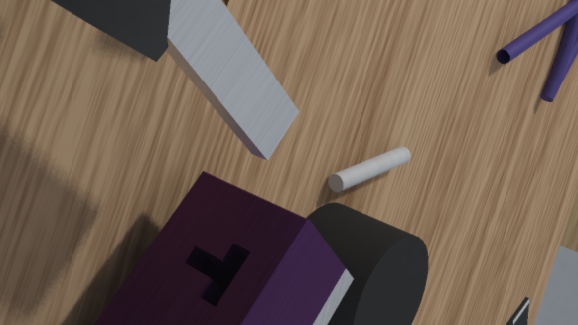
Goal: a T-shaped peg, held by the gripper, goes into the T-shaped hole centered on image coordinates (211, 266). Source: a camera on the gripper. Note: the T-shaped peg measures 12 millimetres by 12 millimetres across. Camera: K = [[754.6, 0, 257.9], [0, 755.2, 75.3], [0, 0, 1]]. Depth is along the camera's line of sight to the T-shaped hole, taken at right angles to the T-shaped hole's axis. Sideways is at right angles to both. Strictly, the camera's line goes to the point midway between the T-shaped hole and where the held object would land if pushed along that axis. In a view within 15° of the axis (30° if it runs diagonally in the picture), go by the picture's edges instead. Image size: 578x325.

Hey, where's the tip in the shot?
(261, 127)

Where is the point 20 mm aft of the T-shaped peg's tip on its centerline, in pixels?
(216, 69)

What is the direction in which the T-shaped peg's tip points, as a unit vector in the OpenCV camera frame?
[0.42, 0.58, 0.70]

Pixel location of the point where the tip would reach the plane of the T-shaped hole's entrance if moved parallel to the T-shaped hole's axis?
(283, 158)

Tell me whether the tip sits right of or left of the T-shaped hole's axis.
right

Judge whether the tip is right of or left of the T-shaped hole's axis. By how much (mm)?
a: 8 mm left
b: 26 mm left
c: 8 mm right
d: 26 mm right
d

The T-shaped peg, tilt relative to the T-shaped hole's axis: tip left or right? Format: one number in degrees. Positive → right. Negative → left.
2

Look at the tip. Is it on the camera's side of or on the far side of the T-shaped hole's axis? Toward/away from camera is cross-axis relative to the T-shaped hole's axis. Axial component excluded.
far side
